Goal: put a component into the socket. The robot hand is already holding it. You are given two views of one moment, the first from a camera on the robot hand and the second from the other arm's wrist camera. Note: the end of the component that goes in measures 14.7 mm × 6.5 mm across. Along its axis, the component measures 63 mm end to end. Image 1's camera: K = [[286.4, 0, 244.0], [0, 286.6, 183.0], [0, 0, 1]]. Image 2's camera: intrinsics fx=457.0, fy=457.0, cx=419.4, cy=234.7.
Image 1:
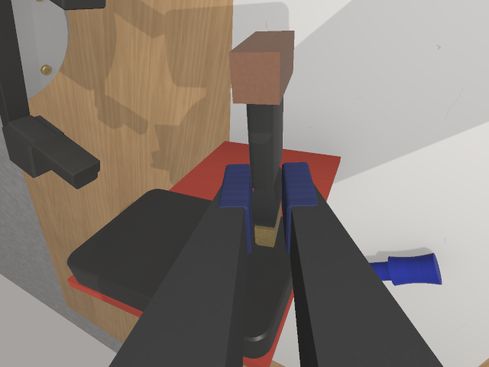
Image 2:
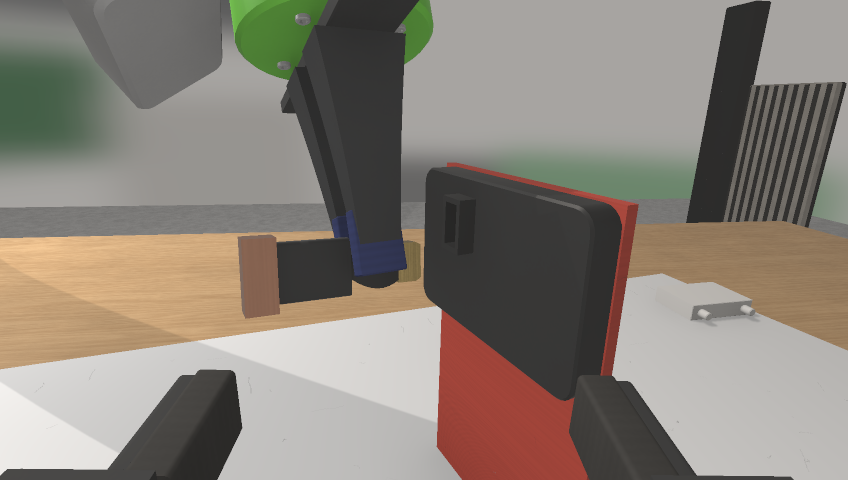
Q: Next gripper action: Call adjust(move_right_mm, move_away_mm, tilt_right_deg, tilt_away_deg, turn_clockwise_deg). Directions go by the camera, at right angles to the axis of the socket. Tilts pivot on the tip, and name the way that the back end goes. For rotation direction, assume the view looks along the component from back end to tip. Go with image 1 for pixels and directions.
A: adjust(-25.7, -6.0, 0, 3, 10)
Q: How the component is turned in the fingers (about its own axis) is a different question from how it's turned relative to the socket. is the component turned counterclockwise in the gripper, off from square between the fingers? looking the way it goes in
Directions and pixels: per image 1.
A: no
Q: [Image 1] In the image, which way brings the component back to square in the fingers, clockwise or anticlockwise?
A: anticlockwise
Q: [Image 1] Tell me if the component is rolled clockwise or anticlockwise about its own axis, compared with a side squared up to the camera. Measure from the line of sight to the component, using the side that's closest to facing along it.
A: clockwise
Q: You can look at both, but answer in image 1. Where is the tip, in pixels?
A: (268, 233)
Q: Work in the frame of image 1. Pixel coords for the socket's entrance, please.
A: (197, 259)
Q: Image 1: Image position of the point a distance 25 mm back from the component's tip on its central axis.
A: (267, 176)
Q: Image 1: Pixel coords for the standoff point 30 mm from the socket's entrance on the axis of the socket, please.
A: (182, 186)
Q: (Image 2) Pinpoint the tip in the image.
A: (417, 259)
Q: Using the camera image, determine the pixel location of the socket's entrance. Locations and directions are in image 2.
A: (450, 224)
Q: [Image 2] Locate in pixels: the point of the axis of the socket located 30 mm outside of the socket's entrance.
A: (367, 234)
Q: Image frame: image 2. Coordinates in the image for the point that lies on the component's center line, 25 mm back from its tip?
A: (355, 265)
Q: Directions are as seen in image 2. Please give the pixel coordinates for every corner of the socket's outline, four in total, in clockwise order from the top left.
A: (445, 201), (456, 205), (454, 248), (444, 243)
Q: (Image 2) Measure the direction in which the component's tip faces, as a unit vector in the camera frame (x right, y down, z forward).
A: [0.89, -0.06, 0.45]
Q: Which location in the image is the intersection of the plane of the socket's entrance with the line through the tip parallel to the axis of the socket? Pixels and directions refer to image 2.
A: (422, 258)
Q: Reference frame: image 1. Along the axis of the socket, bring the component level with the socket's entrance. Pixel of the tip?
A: (268, 237)
